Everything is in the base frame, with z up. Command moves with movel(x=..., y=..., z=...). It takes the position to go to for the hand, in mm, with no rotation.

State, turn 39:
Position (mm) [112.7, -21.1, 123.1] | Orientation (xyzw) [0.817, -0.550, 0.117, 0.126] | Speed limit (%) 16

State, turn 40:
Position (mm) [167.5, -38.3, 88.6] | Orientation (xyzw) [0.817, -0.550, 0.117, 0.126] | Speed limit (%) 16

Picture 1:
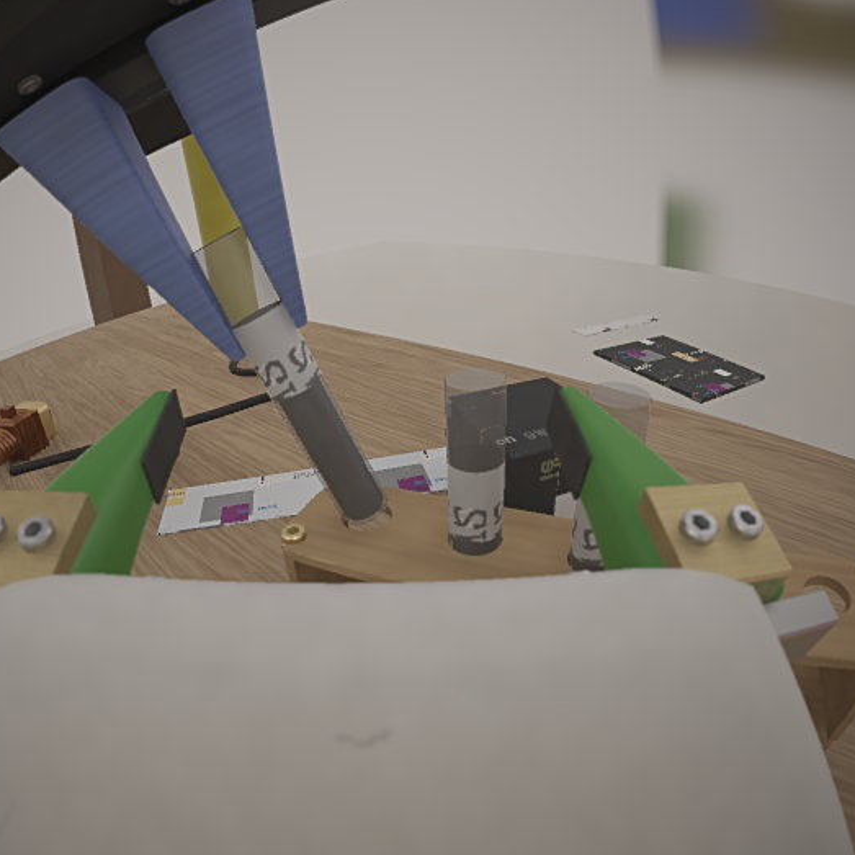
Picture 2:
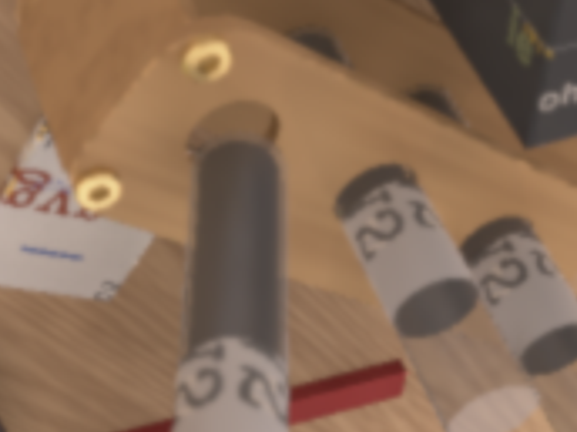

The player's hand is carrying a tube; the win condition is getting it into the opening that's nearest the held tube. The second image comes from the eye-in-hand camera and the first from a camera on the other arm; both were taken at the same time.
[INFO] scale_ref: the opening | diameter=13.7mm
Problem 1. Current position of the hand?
[167.5, -38.3, 88.6]

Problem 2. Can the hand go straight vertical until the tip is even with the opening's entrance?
movel(x=167.5, y=-38.3, z=85.3)

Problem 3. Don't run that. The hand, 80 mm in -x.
movel(x=87.5, y=-38.3, z=88.6)

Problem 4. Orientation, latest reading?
[0.817, -0.550, 0.117, 0.126]
